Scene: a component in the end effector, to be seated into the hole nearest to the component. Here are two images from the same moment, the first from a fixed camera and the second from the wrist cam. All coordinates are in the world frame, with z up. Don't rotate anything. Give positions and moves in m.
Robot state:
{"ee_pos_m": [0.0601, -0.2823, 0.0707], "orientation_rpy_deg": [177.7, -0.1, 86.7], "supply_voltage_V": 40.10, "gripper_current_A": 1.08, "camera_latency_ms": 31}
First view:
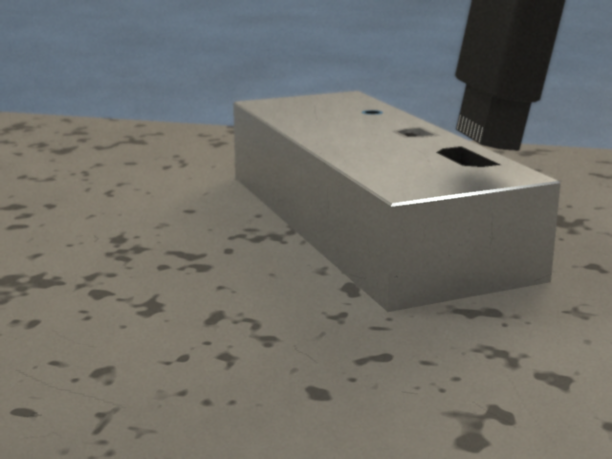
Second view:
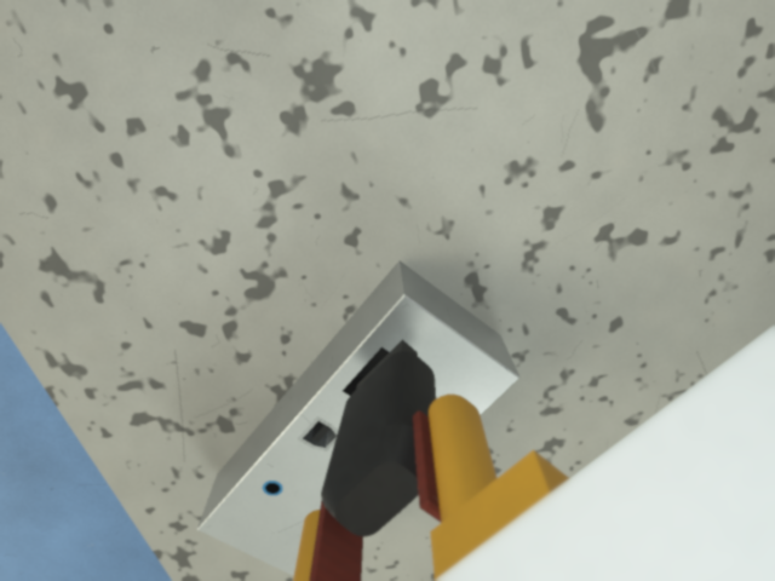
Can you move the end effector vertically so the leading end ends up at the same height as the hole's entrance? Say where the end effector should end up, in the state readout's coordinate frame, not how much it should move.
[0.0601, -0.2823, 0.0643]
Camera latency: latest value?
31 ms
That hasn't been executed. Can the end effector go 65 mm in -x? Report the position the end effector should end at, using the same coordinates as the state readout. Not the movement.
[-0.0049, -0.2823, 0.0707]
